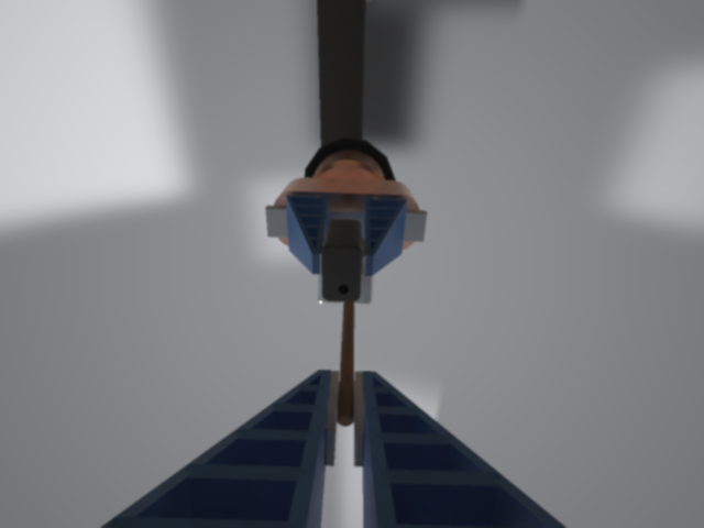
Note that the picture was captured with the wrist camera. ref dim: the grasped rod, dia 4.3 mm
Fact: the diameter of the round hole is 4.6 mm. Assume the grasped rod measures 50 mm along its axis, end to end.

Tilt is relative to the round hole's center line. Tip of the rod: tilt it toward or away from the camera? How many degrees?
Away, 3°
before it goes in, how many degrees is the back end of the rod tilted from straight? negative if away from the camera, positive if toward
-3°
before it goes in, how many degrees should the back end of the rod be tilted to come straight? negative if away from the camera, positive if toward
+3°
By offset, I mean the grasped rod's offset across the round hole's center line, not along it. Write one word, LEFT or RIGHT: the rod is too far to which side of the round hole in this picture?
RIGHT
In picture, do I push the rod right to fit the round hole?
No
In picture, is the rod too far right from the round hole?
Yes
